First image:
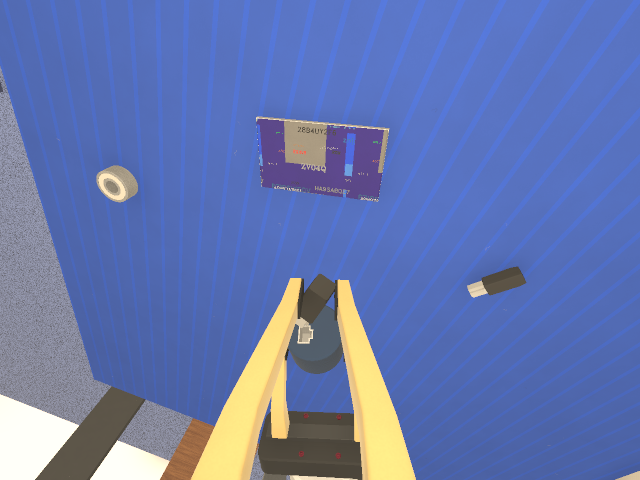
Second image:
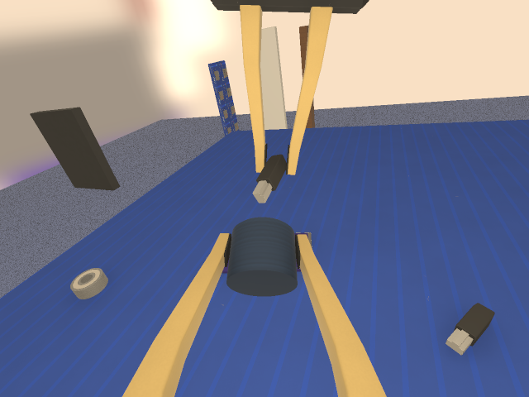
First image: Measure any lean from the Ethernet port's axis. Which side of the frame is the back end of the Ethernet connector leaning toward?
Right
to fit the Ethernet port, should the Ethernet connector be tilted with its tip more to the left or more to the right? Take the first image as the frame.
right
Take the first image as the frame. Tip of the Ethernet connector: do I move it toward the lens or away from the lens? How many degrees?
Toward the lens, 7°
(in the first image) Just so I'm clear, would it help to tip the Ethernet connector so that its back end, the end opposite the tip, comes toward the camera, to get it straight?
No
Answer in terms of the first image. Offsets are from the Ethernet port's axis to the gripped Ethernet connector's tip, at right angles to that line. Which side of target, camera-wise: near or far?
Near.
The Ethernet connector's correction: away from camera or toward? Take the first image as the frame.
Away from the camera.
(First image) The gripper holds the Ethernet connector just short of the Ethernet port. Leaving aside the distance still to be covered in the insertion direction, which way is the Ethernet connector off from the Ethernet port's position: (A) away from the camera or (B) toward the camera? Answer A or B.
B
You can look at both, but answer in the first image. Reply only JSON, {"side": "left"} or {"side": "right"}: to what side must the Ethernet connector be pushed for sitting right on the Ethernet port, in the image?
{"side": "left"}
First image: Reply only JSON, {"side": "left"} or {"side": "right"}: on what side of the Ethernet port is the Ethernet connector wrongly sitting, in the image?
{"side": "right"}
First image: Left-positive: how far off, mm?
-2.0 mm
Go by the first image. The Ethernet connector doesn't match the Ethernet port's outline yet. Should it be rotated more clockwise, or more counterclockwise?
It should be rotated more counterclockwise.
